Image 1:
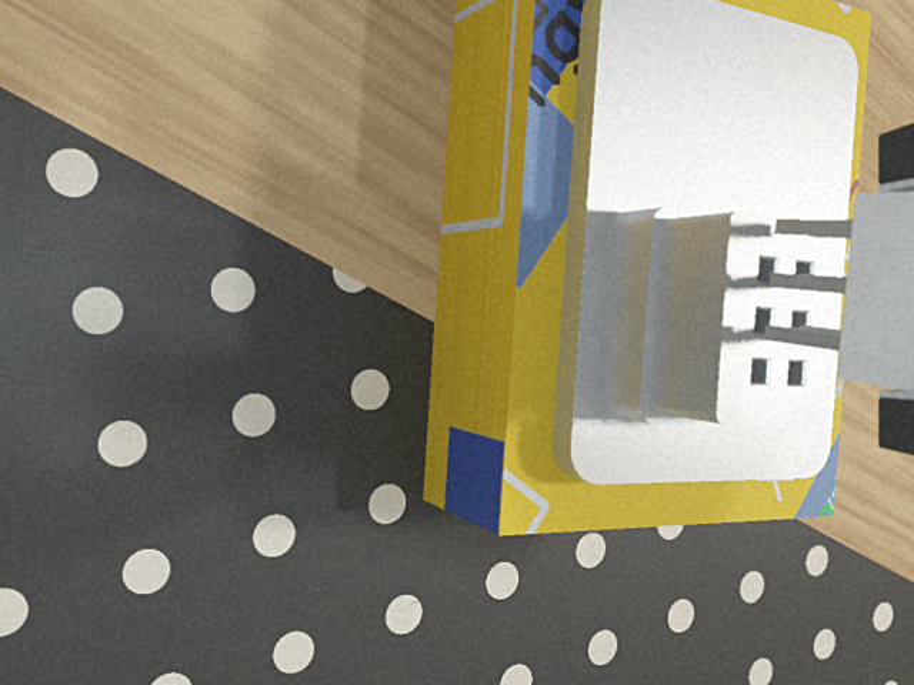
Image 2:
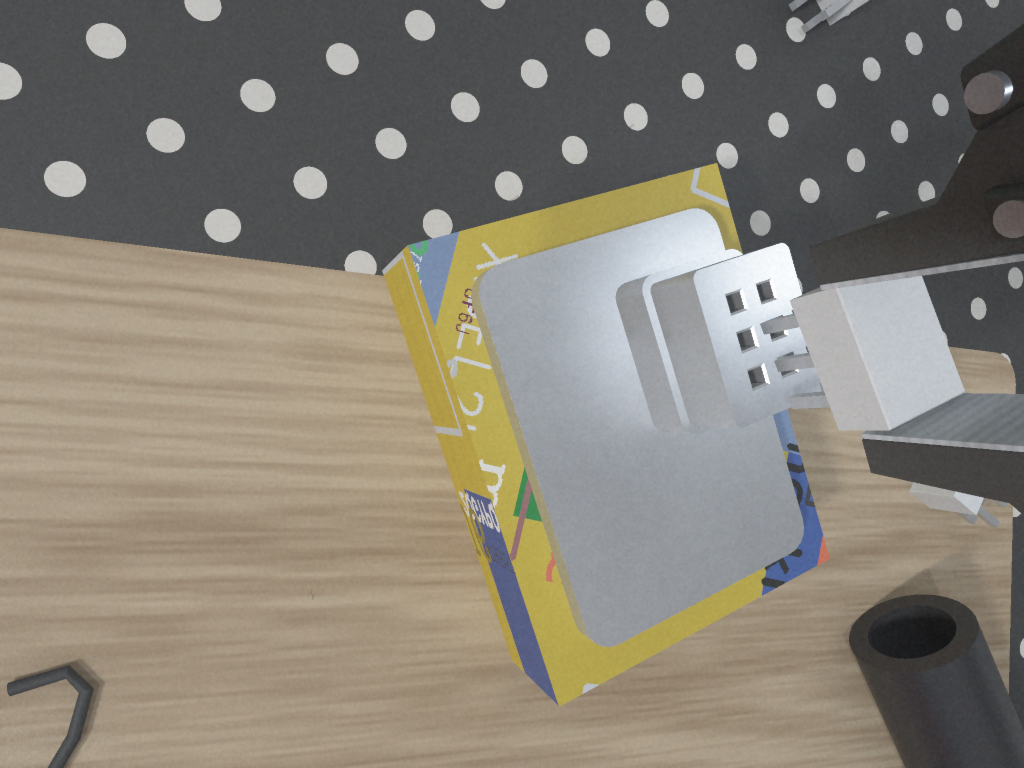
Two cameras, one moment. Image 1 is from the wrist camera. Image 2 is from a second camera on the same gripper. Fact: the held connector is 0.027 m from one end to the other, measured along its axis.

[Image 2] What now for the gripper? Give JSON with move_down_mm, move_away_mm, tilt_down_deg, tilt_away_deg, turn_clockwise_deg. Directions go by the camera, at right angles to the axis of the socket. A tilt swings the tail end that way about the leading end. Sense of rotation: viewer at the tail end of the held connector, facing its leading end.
{"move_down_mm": -5.5, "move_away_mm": -4.3, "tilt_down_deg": 3, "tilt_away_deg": 5, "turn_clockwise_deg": 3}
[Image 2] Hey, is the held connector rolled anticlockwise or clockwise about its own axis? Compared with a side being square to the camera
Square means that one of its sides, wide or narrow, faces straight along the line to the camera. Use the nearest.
Anticlockwise
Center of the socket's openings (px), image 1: (783, 322)
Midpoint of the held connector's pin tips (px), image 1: (792, 281)
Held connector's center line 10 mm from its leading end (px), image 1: (850, 285)
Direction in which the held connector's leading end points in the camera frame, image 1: [-0.53, -0.12, 0.84]
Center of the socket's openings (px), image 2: (762, 333)
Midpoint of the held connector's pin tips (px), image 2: (796, 357)
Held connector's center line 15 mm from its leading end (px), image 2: (849, 349)
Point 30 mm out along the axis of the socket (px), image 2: (886, 317)
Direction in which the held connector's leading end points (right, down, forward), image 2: [-0.26, 0.06, 0.96]
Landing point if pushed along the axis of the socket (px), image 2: (782, 358)
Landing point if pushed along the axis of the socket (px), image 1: (771, 281)
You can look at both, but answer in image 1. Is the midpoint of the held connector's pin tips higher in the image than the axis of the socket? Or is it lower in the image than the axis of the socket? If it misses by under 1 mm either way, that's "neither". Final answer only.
Higher
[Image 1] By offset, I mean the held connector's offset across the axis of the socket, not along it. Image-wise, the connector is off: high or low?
High
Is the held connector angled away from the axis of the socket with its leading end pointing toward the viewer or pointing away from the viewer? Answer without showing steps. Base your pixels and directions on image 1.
Toward
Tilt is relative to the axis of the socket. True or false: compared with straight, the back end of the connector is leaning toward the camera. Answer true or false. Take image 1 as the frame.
false
